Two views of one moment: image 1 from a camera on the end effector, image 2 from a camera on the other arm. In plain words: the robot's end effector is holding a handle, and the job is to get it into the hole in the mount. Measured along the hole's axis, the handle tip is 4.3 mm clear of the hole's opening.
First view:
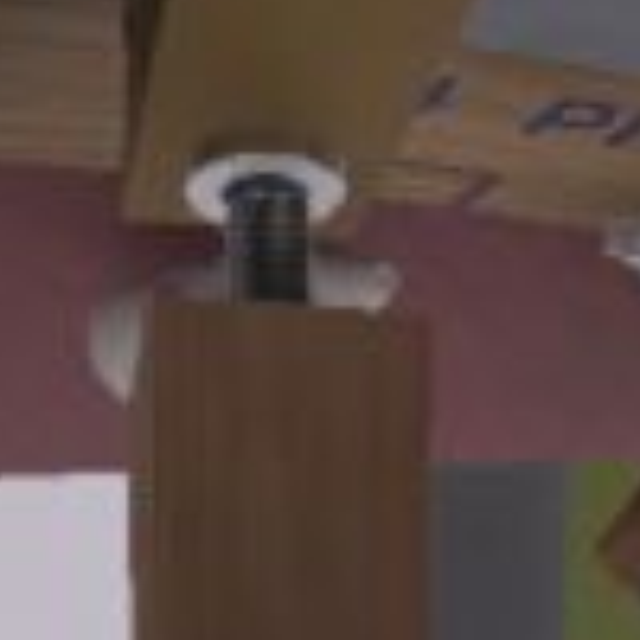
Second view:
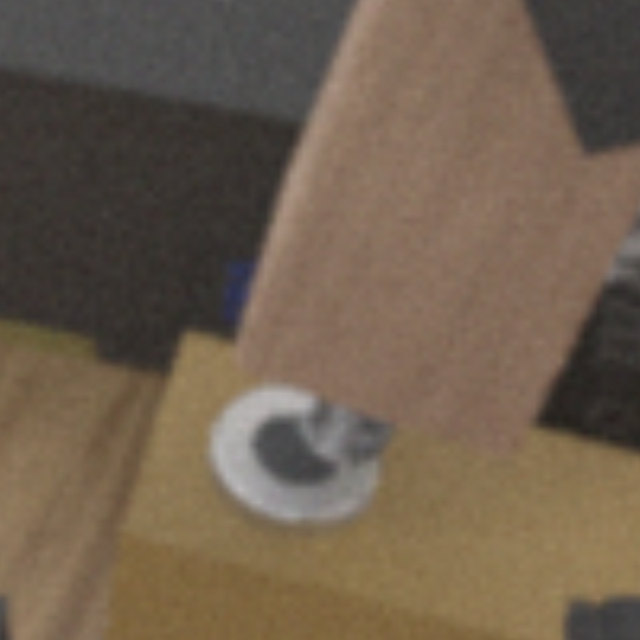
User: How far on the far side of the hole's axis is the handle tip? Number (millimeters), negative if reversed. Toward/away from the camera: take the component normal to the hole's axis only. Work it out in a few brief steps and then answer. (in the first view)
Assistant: The first view: tip at (267, 208), hole at (265, 194)
The second view: tip at (344, 431), hole at (297, 448)
Let g be the gap along the axis, d the offset away from the first view's camera, and s the offset to the right in the first view
s ≈ 0.3 mm
In the first view it looks 1.6 mm out along the axis: 0.88 g + 0.48 d = 1.6
In the second view it looks 4.4 mm across the axis (right is positive): -0.98 d + 0.19 s = 4.4
Solving: g = 4.2 mm, d = -4.4 mm
=> -4.4
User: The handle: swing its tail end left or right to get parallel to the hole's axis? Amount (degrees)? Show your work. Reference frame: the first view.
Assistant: Tip at (267, 208)
50 mm back along its center line: (275, 617)
If it were straight, that would be at (267, 627)
The difference has a component of 7.3 px right
At about 9.53 px/mm, that's 7.3 / 9.53 = 0.8 mm
Its tail end leans asin(0.8 / 50) = 1° that way, so its tip points left
=> left, 1 degree
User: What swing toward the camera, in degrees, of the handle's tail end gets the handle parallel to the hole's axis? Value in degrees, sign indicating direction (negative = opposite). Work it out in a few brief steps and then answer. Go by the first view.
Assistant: If it were straight, the handle would be seen about 62° from end-on
It's seen about 57° from end-on
Its tail end leans 62 - 57 = 5° toward the camera, so its tip points away from the camera
=> -5
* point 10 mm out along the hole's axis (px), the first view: (265, 269)
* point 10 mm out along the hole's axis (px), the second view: (313, 391)
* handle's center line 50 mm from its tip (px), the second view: (492, 101)
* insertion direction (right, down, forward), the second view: [-0.16, 0.56, 0.81]
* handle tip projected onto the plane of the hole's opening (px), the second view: (336, 455)
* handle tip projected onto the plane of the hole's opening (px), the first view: (267, 176)
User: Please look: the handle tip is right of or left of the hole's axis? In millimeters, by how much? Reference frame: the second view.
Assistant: right, 4.4 mm
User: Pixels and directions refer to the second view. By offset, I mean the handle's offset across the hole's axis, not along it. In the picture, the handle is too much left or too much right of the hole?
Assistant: Too much right
